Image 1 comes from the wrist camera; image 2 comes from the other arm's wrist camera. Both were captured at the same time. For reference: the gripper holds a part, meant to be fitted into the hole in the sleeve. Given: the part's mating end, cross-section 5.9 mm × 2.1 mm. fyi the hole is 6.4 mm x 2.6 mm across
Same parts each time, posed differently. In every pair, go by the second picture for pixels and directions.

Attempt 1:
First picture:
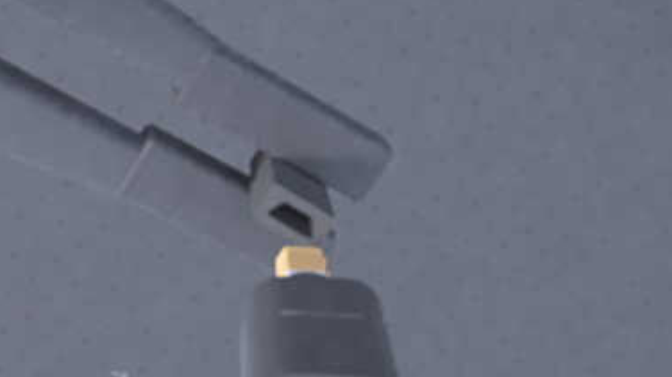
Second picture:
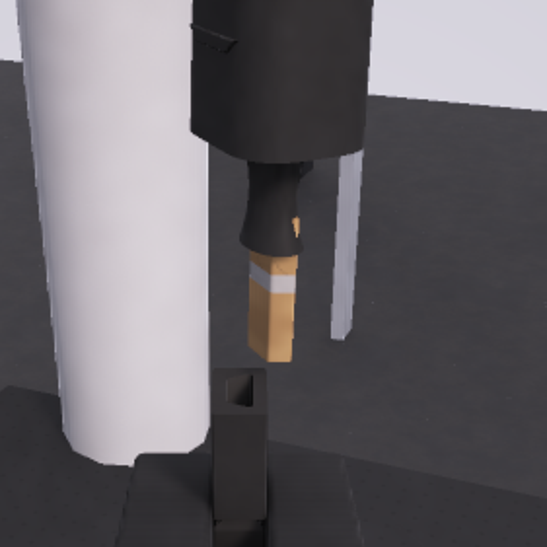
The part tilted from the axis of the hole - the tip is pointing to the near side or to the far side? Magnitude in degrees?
0°

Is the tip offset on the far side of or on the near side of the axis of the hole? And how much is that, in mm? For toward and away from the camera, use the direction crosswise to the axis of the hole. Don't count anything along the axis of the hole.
Far side, 2.6 mm

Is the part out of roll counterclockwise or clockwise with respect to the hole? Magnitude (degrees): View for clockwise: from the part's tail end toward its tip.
Counterclockwise, 28°

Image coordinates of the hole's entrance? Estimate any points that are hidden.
(239, 390)

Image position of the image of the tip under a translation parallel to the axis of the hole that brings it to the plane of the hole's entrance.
(266, 377)

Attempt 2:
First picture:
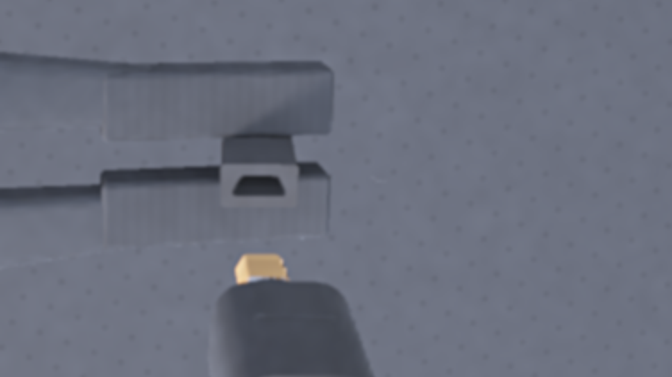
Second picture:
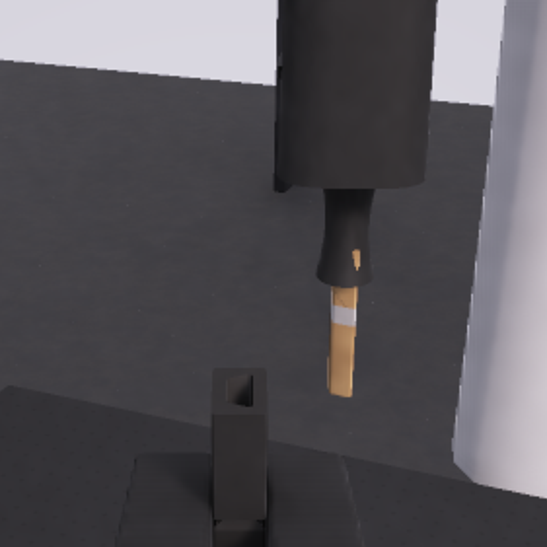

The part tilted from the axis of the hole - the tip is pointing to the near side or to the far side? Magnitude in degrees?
Near side, 4°

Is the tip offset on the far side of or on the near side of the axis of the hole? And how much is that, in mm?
Far side, 1.0 mm

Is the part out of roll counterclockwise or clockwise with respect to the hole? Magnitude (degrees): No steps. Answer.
Clockwise, 3°

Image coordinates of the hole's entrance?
(239, 390)

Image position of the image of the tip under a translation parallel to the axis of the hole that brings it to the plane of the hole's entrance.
(338, 387)

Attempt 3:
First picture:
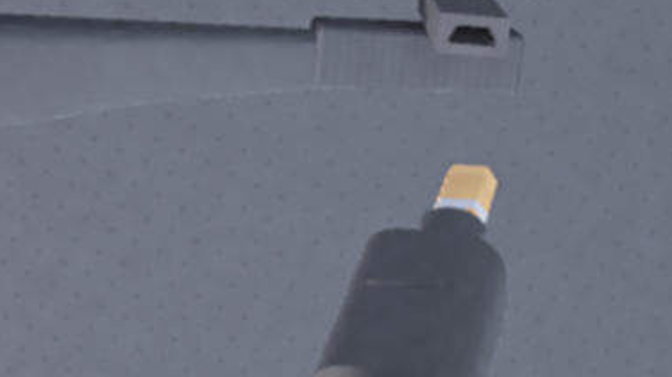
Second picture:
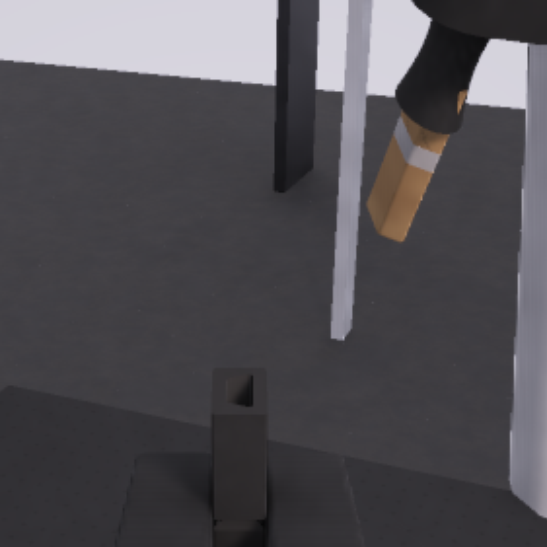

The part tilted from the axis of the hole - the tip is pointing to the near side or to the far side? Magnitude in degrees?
Far side, 16°

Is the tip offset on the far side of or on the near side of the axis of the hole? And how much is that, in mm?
Near side, 0.5 mm

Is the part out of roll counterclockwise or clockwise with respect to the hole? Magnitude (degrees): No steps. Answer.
Counterclockwise, 11°

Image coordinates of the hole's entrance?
(239, 390)

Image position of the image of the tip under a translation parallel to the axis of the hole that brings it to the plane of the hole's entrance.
(368, 397)

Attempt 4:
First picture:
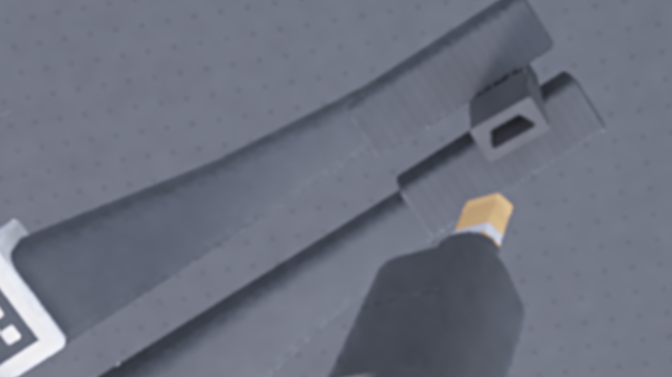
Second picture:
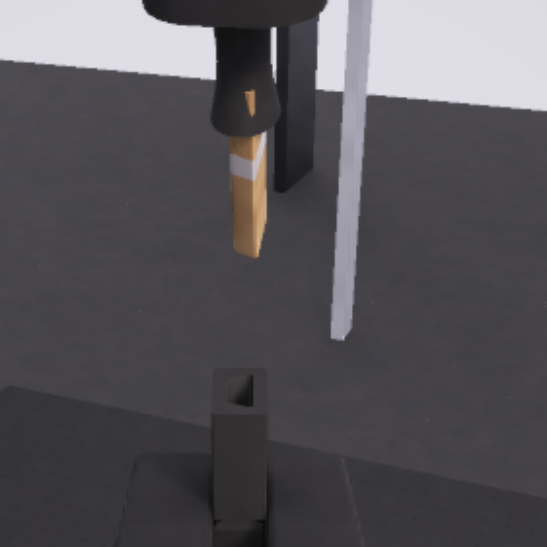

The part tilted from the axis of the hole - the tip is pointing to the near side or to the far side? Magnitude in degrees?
Far side, 13°

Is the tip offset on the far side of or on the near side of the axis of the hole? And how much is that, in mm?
Near side, 4.6 mm

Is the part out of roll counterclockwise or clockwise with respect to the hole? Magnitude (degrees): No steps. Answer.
Clockwise, 9°

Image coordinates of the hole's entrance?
(239, 390)

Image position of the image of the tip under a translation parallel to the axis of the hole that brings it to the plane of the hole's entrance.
(248, 414)
